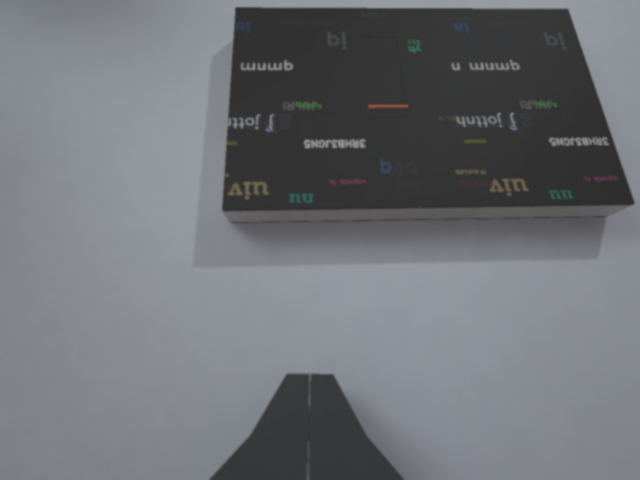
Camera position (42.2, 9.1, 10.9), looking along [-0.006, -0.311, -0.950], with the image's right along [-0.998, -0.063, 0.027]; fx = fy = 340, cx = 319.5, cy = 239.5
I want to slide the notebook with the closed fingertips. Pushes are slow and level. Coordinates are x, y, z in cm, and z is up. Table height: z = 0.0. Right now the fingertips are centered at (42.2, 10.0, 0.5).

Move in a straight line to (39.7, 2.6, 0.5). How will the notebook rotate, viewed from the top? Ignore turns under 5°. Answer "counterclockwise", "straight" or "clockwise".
straight
